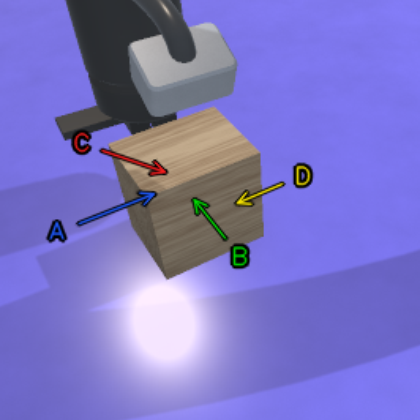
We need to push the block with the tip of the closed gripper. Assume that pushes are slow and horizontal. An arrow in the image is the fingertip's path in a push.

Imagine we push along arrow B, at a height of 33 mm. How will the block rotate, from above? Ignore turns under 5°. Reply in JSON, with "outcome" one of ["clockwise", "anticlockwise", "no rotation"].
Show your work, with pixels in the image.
The push goes from (225, 238) to (194, 199).
In the image, it goes mostly up.
The center of mass is at (190, 192). Projected to the push's height, it's at (191, 197).
The push's line passes through the center of mass.
Pushing up, through the center of mass, slides it with almost no turn.
Answer: {"outcome": "no rotation"}
